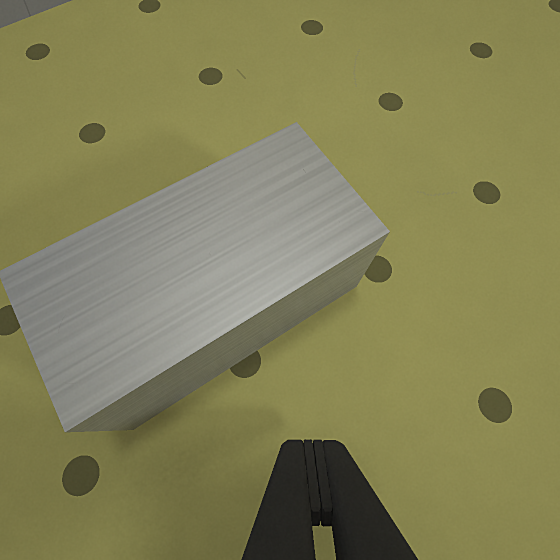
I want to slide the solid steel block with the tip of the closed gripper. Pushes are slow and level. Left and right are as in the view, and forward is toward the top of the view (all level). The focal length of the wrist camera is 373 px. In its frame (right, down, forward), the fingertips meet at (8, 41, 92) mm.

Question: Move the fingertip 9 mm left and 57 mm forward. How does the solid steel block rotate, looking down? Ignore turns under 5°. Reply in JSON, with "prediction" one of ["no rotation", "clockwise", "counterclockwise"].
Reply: {"prediction": "counterclockwise"}

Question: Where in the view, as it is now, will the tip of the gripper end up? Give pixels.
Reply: (277, 241)

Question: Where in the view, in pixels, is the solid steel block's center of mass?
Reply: (212, 280)
